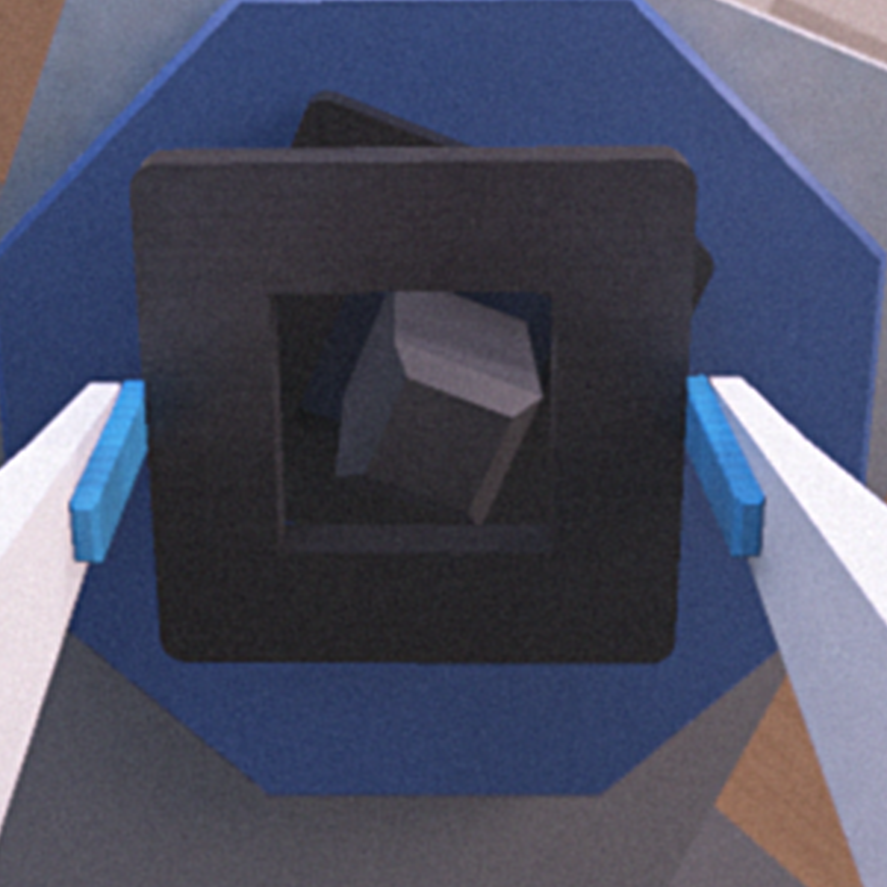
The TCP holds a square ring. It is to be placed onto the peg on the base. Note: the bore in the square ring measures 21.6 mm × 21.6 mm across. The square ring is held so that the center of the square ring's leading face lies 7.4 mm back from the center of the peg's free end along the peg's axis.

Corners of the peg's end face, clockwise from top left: [407, 377], [512, 417], [468, 512], [364, 474]
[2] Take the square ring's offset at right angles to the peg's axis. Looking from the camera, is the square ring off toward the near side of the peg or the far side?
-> Near side
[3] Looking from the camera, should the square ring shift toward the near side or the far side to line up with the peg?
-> Far side
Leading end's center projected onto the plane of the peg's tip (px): [414, 368]
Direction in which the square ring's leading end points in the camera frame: [0.03, -0.31, 0.95]
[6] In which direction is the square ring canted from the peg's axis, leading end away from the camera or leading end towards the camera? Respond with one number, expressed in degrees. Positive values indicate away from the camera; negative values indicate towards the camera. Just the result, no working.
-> 0
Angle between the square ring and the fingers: 1°
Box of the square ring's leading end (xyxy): [139, 144, 688, 633]
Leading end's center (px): [415, 402]
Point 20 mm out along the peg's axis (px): [443, 556]
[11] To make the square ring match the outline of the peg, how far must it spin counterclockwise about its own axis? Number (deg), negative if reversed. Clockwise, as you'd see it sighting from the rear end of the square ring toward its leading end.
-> -23
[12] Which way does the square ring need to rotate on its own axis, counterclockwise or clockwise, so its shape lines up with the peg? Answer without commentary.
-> Clockwise
